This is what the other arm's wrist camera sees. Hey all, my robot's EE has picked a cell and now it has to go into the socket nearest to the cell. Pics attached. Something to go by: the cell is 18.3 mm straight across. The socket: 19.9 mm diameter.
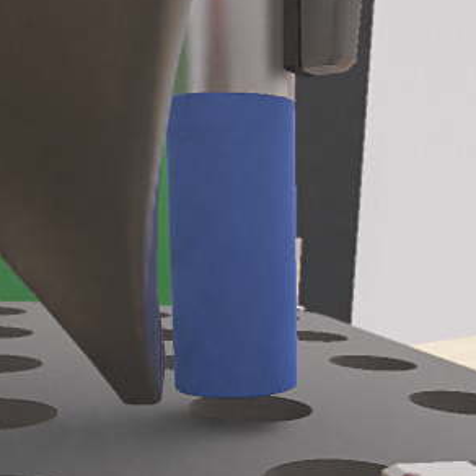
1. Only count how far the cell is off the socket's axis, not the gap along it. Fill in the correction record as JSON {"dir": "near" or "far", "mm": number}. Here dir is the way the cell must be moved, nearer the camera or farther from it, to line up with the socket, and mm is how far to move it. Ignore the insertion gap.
{"dir": "far", "mm": 8}
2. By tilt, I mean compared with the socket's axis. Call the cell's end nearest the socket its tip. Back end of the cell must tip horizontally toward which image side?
Right
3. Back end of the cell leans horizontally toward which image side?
Left
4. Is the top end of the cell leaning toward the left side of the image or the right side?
Left side
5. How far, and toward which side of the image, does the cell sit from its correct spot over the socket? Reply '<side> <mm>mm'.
left 2mm
